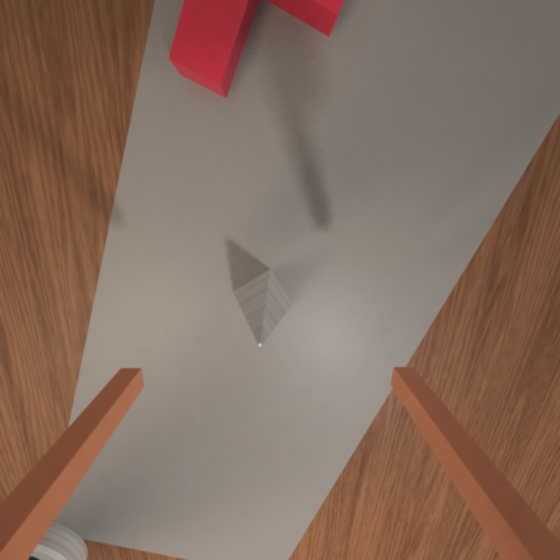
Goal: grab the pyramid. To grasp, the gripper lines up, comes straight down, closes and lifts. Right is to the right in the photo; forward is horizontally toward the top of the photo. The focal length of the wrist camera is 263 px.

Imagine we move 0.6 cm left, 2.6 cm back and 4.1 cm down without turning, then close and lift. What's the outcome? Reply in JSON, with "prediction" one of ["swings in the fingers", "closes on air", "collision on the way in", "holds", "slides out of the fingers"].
{"prediction": "closes on air"}

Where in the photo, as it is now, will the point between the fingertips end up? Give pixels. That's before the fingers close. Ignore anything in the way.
(261, 368)

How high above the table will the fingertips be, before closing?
4.4 cm
